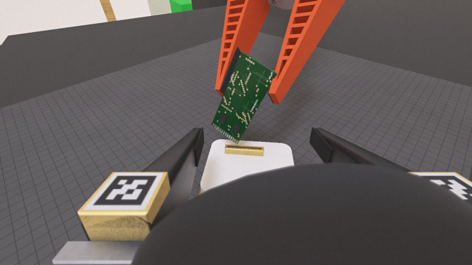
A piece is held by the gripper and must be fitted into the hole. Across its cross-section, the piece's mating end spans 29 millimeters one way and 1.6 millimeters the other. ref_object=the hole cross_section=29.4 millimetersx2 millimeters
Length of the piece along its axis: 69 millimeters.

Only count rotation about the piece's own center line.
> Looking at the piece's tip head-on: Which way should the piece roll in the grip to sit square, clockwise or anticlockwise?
anticlockwise
